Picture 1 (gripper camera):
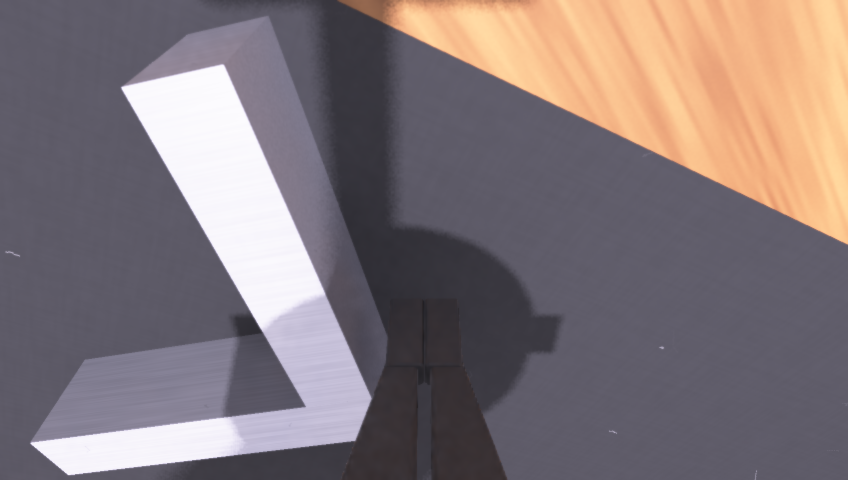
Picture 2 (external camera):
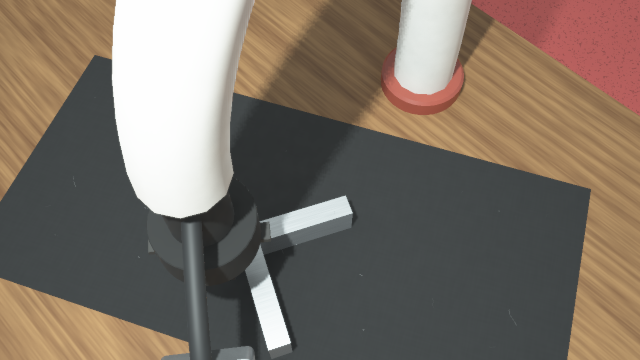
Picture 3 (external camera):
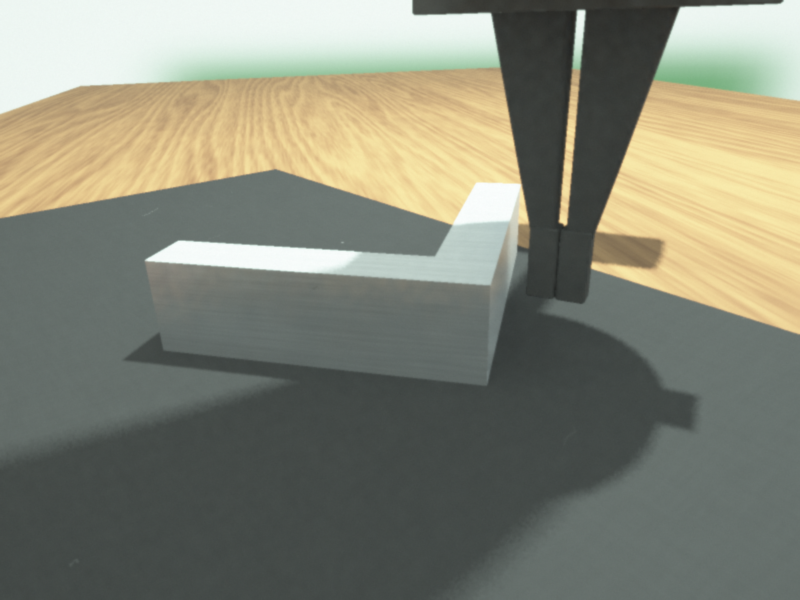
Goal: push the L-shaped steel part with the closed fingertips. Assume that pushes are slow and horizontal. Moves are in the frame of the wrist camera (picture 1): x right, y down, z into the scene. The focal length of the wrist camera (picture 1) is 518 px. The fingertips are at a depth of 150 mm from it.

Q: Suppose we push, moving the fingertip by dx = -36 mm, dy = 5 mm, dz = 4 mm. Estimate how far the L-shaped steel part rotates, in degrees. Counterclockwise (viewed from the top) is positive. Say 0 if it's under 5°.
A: 0

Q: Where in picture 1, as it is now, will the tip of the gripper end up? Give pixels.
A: (302, 323)

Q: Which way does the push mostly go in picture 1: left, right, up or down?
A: left
